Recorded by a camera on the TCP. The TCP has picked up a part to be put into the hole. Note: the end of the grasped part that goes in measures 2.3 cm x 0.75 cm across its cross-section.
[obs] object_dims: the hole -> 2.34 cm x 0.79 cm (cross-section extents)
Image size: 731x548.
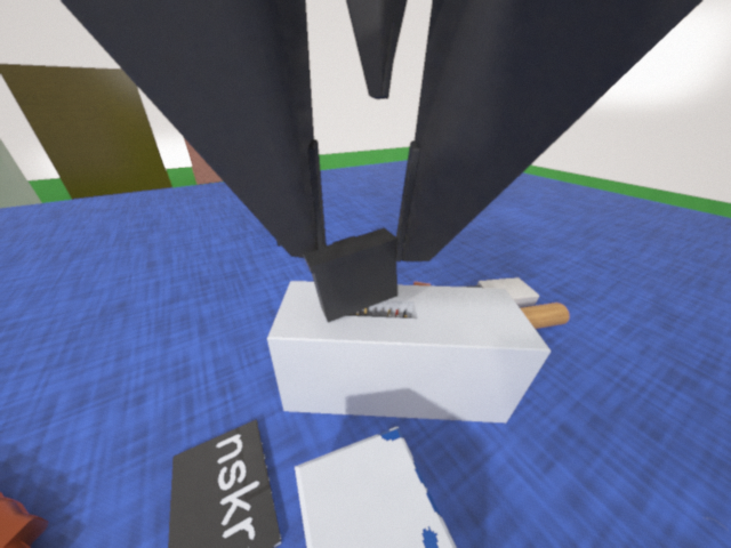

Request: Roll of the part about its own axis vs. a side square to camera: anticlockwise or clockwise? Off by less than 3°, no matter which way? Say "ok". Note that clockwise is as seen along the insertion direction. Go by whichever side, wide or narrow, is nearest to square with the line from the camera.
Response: Anticlockwise

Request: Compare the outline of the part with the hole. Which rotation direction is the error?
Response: Counterclockwise

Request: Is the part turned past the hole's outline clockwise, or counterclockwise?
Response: counterclockwise

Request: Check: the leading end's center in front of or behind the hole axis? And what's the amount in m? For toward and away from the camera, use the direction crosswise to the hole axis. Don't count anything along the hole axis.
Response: 0.0000 m

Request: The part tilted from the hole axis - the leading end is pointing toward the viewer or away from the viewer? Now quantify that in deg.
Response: 2° away

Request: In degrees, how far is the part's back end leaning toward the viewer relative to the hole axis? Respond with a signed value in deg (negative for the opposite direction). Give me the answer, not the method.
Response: 2

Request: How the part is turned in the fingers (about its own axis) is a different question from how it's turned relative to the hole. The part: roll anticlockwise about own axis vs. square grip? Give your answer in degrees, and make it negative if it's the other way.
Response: 24

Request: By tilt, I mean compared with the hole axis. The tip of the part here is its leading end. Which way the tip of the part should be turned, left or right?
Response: It should be turned to the left.

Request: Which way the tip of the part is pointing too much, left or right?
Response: It points too much to the right.

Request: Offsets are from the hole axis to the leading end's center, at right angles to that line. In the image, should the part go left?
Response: No

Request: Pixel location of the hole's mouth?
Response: (377, 308)

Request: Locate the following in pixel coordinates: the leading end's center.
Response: (359, 302)

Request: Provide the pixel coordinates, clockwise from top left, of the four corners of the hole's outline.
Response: (341, 298), (413, 301), (417, 318), (339, 315)

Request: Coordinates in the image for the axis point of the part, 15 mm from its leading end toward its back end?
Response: (352, 262)

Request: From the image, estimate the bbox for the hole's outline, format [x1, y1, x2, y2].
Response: [339, 298, 417, 318]

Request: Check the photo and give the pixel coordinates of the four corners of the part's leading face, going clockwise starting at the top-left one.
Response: (320, 307), (386, 283), (398, 296), (327, 323)

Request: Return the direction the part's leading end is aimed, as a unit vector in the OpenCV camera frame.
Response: [0.14, 0.82, 0.56]

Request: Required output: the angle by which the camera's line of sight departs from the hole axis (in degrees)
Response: 49

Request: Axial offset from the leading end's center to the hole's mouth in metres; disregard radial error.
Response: 0.0019 m

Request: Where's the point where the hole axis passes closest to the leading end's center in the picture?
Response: (378, 303)

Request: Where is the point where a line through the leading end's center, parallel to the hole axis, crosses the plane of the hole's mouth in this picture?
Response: (359, 307)
